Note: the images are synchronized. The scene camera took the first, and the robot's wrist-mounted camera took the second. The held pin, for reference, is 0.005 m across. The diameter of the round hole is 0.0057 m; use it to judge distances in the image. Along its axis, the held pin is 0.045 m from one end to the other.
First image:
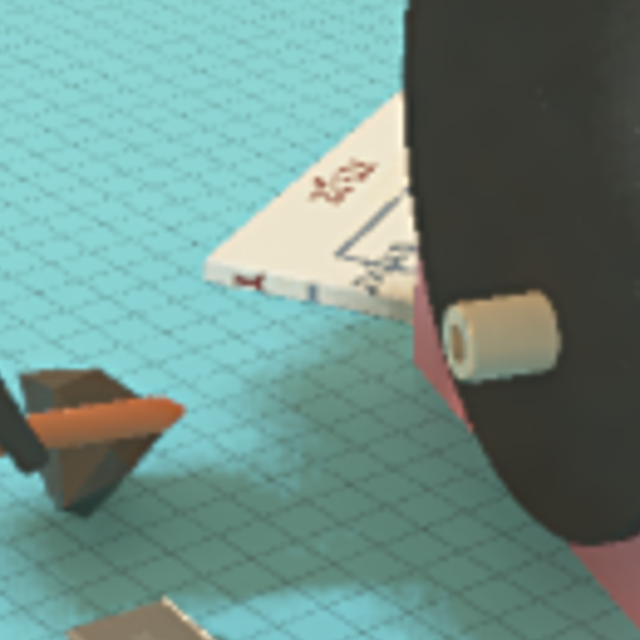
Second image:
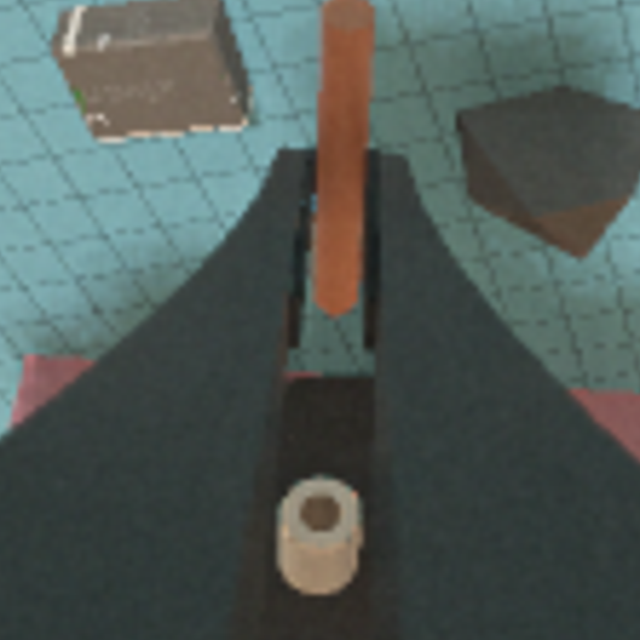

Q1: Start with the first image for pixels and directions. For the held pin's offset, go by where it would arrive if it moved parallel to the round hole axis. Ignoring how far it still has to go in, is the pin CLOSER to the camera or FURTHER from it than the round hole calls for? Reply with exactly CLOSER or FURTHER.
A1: FURTHER
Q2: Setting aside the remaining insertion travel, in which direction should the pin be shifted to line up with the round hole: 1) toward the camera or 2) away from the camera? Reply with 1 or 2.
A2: 1
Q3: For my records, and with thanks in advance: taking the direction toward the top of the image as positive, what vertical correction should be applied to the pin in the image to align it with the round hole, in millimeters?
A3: +3 mm
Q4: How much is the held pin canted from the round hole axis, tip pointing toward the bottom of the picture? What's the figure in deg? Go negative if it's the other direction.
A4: 0
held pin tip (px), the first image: [184, 410]
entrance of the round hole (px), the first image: [457, 343]
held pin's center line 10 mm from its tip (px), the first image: [113, 421]
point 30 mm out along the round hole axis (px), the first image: [252, 373]
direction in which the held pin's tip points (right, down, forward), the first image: [0.93, -0.18, 0.31]
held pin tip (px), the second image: [335, 310]
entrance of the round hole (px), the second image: [320, 512]
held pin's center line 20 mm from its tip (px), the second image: [340, 196]
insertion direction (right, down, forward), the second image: [-0.06, 0.68, 0.73]
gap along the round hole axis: 4.0 cm
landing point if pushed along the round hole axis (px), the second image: [325, 484]
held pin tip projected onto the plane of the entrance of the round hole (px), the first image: [455, 369]
